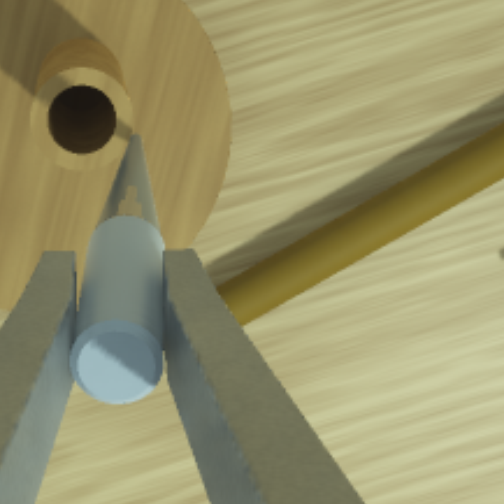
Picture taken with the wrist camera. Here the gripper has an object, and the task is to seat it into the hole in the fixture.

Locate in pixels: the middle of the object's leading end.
(135, 139)
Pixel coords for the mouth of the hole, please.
(81, 119)
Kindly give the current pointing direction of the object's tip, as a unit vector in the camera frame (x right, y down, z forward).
[0.04, -0.42, 0.91]
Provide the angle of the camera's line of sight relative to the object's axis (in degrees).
17
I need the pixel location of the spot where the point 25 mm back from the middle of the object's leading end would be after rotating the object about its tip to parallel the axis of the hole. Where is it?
(142, 165)
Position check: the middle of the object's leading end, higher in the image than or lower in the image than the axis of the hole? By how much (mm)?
3.4 mm lower
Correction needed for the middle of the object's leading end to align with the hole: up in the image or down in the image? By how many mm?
3.4 mm up
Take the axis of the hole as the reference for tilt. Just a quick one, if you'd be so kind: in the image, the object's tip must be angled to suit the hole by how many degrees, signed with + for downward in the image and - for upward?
+7°
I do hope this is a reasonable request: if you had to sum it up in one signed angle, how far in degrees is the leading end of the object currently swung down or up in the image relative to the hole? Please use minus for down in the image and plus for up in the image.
+7°
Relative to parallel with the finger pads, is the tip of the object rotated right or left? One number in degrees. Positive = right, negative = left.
2
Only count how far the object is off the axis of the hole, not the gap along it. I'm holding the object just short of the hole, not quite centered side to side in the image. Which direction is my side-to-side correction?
Leftward.
